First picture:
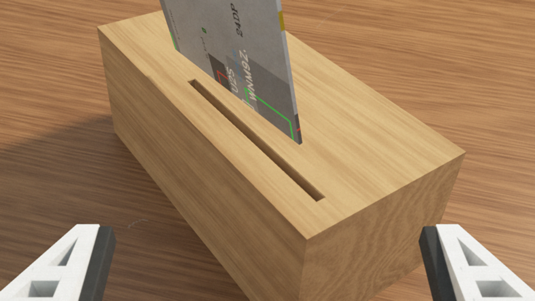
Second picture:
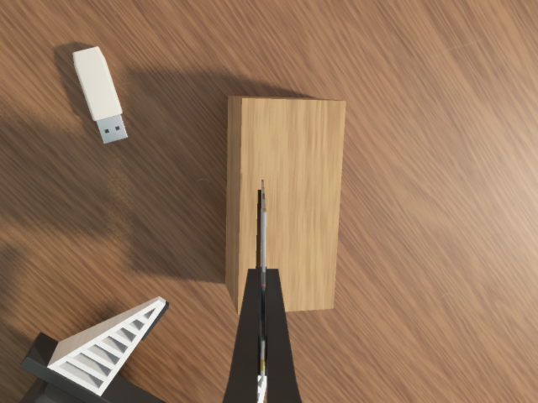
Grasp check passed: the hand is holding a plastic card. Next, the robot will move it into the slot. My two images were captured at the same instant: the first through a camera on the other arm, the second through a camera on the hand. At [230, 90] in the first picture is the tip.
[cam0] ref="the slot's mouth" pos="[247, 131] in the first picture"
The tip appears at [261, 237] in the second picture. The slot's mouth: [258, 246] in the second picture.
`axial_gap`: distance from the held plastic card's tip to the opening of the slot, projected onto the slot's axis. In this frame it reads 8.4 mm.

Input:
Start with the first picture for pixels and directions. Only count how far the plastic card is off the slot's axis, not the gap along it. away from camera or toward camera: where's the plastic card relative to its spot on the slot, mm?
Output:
away from camera, 5 mm

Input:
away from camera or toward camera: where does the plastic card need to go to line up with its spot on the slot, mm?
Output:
toward camera, 5 mm

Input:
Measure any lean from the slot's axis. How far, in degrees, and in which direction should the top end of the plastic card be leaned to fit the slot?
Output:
11.7° to the right

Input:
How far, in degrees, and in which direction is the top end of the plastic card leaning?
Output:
11.7° to the left

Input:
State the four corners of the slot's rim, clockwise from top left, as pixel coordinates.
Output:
[187, 81], [194, 78], [324, 196], [316, 200]

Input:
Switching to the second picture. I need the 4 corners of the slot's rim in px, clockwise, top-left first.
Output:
[257, 190], [262, 189], [259, 299], [254, 300]

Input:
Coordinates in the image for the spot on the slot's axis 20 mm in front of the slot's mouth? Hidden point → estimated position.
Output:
[267, 259]

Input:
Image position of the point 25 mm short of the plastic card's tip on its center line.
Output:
[262, 250]

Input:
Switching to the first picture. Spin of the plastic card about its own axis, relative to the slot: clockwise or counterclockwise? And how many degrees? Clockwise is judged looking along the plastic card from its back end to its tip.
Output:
0.5° counterclockwise

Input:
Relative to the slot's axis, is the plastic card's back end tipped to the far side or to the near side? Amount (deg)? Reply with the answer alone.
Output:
3.9° to the near side

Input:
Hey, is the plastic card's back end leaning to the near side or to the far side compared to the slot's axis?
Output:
near side

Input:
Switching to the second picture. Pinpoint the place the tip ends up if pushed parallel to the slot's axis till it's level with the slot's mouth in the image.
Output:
[258, 232]

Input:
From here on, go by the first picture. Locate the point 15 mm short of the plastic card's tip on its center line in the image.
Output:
[217, 37]

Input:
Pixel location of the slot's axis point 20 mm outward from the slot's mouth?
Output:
[249, 60]

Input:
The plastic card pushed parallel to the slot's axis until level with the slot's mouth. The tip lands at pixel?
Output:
[230, 118]
